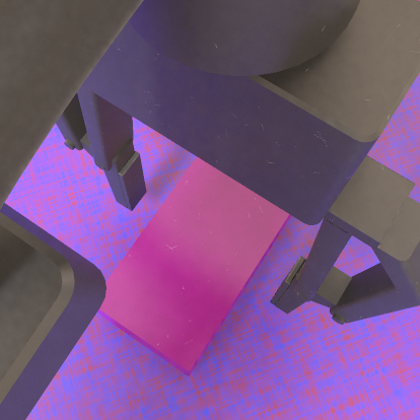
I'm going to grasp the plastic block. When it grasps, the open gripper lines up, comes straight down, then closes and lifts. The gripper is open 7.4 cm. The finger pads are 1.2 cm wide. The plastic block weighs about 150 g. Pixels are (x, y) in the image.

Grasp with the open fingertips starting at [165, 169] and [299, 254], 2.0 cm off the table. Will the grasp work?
Yes.
